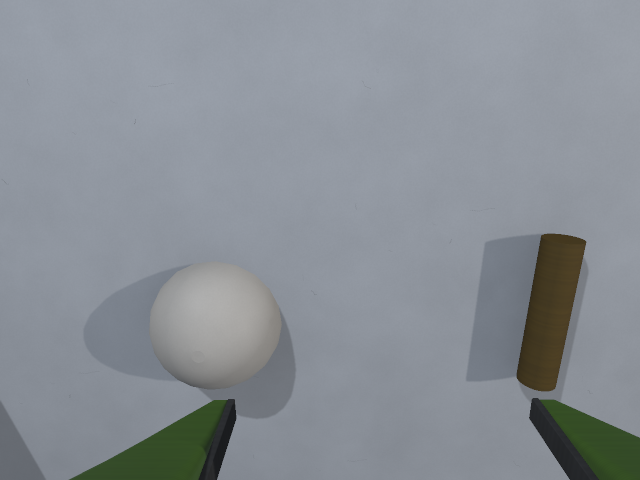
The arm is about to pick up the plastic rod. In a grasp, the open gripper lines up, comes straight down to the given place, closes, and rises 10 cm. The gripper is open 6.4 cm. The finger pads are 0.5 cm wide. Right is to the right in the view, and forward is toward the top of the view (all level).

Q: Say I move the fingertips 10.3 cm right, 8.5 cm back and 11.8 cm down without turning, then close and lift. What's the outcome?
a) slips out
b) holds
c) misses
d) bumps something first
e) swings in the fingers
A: c

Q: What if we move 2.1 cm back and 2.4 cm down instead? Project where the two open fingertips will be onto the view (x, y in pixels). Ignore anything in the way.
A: [258, 414] and [479, 413]

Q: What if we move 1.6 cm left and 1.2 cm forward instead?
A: [156, 359] and [458, 357]
